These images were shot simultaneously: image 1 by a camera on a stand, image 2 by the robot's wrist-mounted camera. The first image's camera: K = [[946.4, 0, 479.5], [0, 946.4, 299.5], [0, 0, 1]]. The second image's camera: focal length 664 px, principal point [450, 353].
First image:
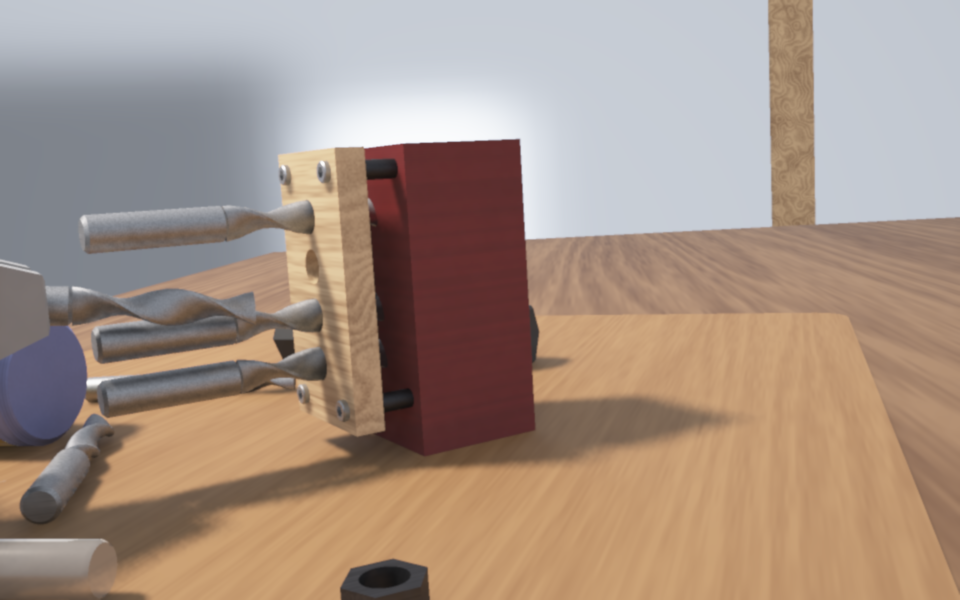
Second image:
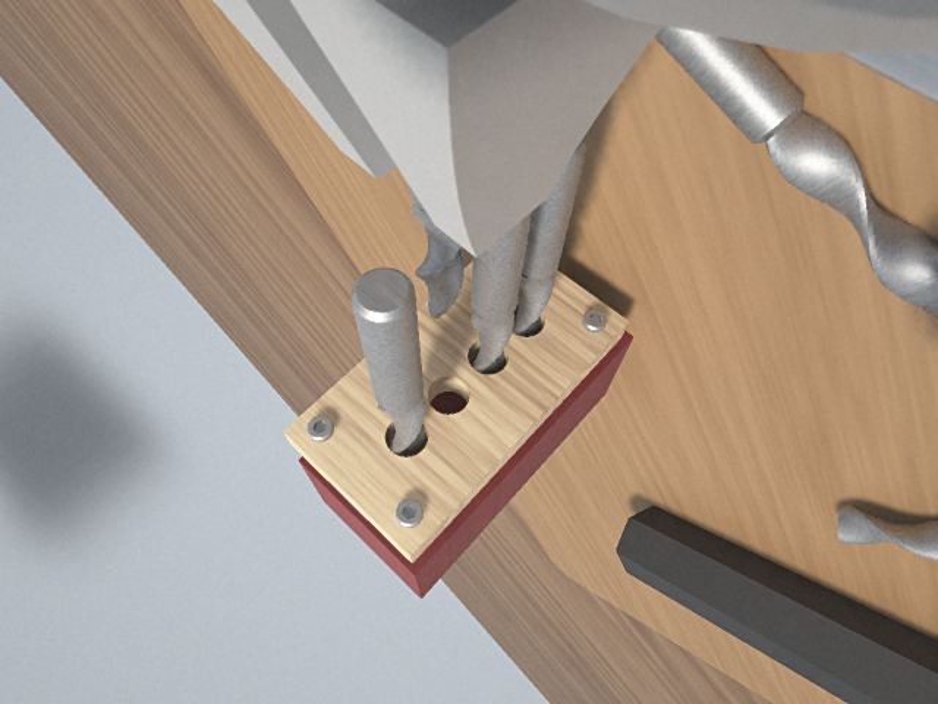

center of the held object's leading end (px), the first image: [253, 307]
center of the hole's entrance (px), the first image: [312, 266]
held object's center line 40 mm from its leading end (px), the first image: [68, 306]
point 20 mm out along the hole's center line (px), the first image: [234, 275]
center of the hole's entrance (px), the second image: [448, 395]
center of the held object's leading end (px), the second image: [438, 298]
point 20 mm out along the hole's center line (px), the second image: [448, 349]
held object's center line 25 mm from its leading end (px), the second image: [440, 238]
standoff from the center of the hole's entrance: 19.2 mm
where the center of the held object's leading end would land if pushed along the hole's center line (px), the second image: [440, 346]
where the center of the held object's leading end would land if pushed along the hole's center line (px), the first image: [329, 298]

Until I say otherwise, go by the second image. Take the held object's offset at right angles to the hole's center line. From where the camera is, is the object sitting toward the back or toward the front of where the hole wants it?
back

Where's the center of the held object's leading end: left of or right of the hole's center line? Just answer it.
left

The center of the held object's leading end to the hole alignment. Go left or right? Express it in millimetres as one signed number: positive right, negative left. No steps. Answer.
+1.5

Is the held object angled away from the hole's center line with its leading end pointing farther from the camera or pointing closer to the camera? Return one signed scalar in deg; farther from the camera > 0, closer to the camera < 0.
+11

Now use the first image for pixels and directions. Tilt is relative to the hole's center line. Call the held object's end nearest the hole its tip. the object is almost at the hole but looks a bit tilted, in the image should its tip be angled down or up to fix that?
its tip should be angled up.

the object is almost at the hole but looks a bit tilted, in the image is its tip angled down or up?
its tip is angled down.

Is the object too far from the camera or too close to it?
Too close to the camera, by 8.4 mm.

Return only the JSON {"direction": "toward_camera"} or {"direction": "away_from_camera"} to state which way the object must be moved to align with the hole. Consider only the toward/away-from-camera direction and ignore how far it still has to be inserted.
{"direction": "away_from_camera"}

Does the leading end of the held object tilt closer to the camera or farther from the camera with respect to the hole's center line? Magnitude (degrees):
closer, 8°

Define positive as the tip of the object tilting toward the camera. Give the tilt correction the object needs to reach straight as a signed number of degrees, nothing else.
-8
